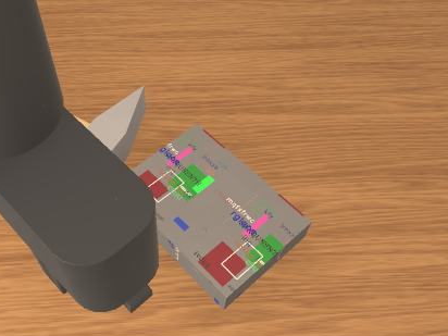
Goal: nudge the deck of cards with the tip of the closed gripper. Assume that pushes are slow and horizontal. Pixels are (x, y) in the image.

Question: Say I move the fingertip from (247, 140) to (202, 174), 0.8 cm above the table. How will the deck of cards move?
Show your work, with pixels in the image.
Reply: In the image, it goes mostly left.
The center of mass is at (209, 210).
The push's line passes above the center of mass.
Pushing left, above the center of mass, turns it counterclockwise.
Answer: It slides, and turns counterclockwise by about 20° (seen from above).
